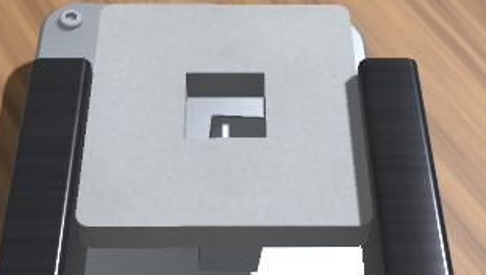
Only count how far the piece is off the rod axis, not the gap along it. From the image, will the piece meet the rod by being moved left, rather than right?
No
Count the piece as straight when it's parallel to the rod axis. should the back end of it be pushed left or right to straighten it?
right
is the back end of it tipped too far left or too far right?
left
